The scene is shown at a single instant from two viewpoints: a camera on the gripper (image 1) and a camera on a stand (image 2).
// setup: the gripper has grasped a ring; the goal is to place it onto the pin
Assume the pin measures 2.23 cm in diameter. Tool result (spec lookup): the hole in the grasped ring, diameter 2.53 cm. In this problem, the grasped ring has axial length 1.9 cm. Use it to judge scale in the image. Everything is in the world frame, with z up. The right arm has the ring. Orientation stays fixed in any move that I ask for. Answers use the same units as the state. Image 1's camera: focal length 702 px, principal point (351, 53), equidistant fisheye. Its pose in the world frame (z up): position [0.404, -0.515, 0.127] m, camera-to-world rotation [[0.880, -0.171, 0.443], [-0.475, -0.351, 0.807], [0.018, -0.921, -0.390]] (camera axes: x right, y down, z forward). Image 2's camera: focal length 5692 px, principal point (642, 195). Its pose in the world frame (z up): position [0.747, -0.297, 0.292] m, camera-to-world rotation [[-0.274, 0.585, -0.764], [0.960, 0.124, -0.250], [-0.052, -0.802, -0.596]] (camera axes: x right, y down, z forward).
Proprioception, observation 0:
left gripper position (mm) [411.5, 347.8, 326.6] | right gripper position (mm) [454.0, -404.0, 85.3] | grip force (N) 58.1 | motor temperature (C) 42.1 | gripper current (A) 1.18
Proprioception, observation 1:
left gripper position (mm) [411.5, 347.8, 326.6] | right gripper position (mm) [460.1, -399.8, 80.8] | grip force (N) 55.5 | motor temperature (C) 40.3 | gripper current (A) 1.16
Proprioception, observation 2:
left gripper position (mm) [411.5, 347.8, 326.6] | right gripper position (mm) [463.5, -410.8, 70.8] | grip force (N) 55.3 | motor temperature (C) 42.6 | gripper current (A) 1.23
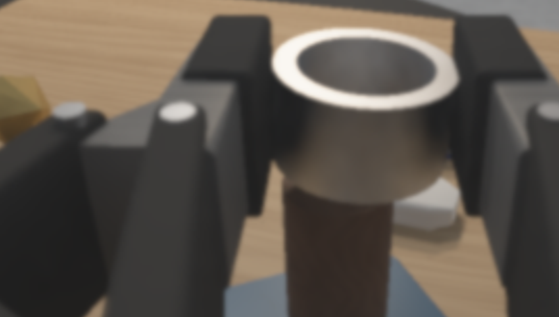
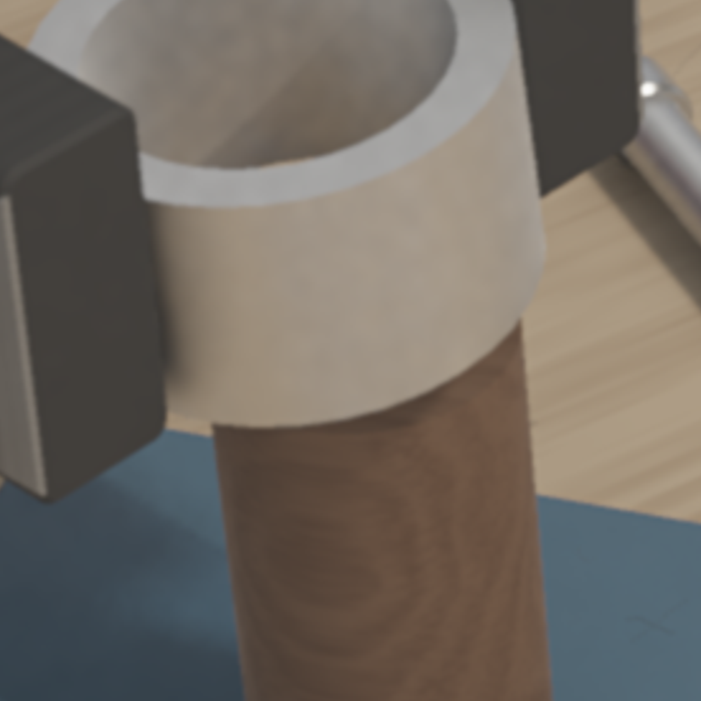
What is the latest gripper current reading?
1.23 A

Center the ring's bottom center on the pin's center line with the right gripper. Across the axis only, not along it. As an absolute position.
[460.5, -408.4, 70.8]

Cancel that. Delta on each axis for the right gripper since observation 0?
[9.5, -6.8, -14.5]
